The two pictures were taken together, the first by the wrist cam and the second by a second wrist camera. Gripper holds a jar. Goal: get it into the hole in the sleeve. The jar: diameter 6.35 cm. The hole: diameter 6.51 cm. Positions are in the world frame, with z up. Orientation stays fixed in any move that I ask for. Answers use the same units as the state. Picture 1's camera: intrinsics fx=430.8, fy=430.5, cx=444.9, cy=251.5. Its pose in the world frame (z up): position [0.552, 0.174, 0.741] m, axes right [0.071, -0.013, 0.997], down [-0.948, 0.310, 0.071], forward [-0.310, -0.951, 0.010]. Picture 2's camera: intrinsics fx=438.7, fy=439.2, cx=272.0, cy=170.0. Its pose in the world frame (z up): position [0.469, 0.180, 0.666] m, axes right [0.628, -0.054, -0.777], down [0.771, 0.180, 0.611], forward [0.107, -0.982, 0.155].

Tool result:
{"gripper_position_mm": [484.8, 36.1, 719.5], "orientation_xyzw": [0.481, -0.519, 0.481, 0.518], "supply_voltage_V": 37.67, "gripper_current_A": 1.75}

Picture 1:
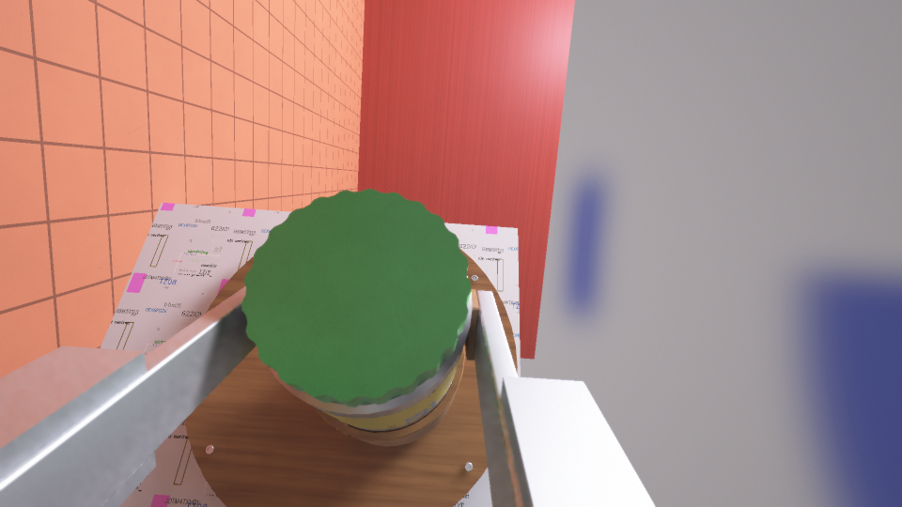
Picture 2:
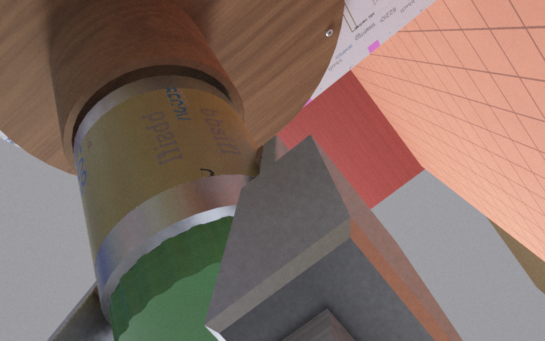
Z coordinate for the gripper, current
719.5 mm
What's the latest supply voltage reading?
37.67 V
